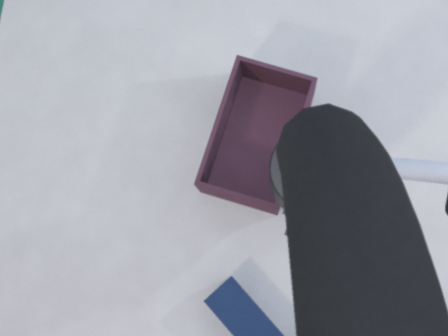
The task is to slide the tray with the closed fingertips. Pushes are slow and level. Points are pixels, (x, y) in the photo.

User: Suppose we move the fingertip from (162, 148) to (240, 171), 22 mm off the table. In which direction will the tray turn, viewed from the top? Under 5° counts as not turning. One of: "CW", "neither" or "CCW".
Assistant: CCW
